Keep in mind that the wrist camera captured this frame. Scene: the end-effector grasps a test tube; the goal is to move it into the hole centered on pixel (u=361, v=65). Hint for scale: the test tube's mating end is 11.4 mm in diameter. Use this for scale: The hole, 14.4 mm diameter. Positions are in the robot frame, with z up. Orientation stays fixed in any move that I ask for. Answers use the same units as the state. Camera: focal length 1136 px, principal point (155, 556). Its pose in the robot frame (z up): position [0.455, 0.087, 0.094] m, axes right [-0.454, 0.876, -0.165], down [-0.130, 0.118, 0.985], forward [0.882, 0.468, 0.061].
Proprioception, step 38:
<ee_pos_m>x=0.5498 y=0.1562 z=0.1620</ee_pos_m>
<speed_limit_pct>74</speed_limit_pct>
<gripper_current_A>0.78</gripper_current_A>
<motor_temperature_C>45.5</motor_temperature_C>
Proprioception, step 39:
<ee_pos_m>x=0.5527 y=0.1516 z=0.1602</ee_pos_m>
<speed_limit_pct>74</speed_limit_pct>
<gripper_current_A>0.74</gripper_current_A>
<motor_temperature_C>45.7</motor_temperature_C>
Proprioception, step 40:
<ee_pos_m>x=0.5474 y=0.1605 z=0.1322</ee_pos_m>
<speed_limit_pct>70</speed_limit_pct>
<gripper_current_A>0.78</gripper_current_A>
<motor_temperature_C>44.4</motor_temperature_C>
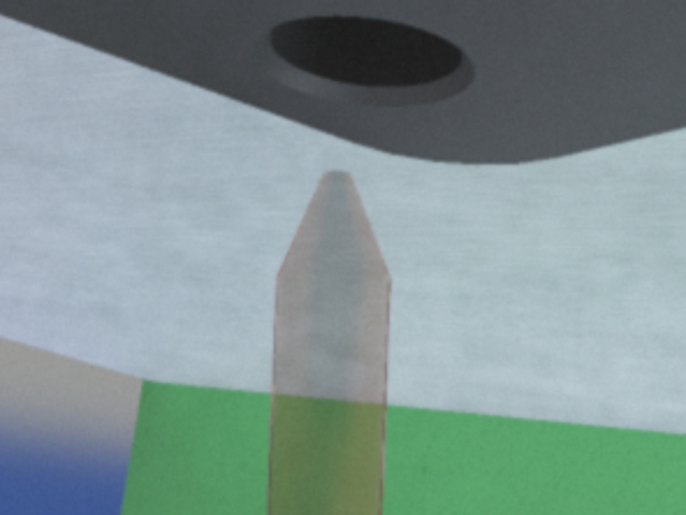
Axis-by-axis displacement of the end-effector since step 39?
x=-0.0053 y=0.0089 z=-0.0280
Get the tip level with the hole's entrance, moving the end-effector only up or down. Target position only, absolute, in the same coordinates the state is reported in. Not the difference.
x=0.5474 y=0.1605 z=0.1319
